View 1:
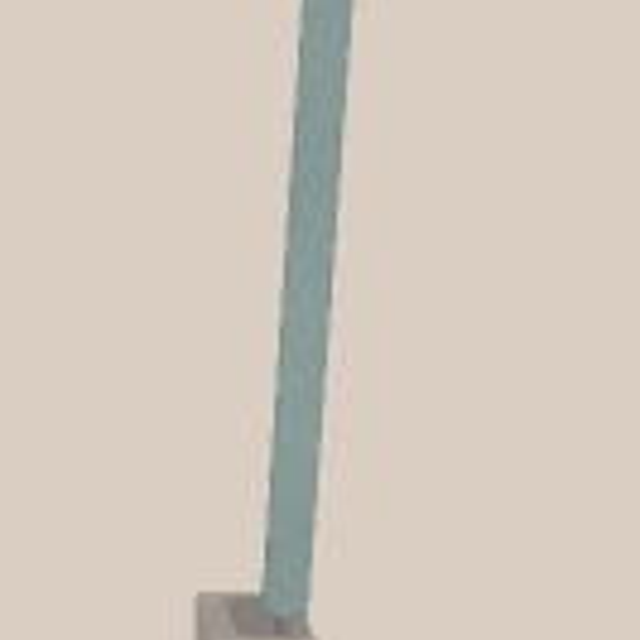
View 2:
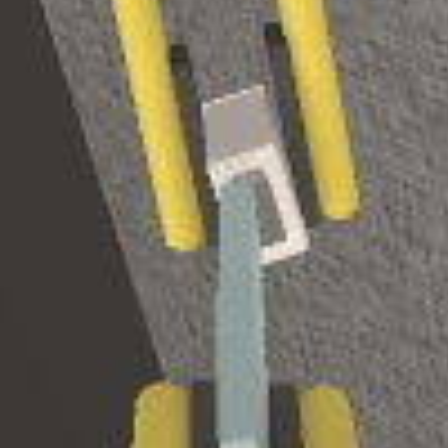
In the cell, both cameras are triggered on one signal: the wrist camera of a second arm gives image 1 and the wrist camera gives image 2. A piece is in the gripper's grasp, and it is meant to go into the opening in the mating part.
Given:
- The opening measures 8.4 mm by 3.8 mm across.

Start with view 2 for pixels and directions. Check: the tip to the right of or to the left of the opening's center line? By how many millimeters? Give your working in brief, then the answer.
Tip at (240, 217), opening at (258, 208)
Gap along the axis ≈ 0.8 mm
Pushed straight in, it lands at (240, 215)
Its miss has a component of 19.6 px left
Scale that way ≈ 9.66 px/mm
Offset = 19.6 / 9.66 = 2.0 mm
So: left, 2.0 mm
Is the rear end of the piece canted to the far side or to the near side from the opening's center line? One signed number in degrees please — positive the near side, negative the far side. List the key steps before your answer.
Tip at (240, 217)
50 mm back along its center line: (243, 411)
If it were straight, that would be at (263, 377)
The difference has a component of 30.2 px to the far side
At about 11.48 px/mm, that's 30.2 / 11.48 = 2.6 mm
Its rear end leans asin(2.6 / 50) = 3° that way, so its tip points to the near side
So: -3
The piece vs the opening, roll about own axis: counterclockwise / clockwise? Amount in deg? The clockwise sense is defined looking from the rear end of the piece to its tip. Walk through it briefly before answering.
Across its tip, its midline runs from (224, 219) to (256, 214)
Matched to the opening, that would run from (225, 221) to (255, 212)
So it's rolled about 10° clockwise
So: clockwise, 10°
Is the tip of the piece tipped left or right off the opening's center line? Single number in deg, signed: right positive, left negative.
2
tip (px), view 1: (285, 604)
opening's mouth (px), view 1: (256, 615)
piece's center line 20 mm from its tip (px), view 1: (304, 323)
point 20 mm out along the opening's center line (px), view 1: (262, 338)
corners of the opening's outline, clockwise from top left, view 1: (221, 598), (273, 596), (292, 634), (237, 636)
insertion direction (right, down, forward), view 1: [0.00, 0.94, 0.33]
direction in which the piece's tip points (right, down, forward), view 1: [-0.05, 0.96, 0.28]
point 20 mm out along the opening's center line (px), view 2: (268, 263)
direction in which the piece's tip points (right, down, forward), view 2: [0.04, -0.38, 0.92]
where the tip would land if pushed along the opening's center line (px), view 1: (284, 615)
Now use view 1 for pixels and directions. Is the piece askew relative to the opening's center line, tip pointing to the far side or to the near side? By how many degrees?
near side, 3°
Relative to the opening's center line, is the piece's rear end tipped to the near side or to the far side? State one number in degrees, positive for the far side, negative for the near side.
3
